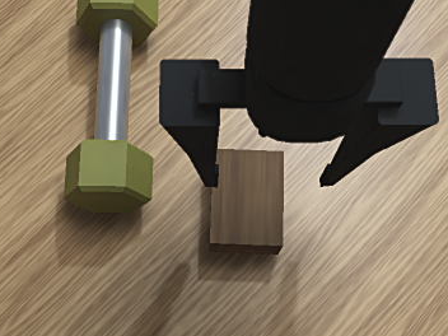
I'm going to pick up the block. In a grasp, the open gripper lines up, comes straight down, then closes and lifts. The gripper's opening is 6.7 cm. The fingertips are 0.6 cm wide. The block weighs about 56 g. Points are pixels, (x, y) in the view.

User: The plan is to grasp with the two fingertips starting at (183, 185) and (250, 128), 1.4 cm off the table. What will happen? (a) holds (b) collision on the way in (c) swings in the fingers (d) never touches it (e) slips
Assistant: e
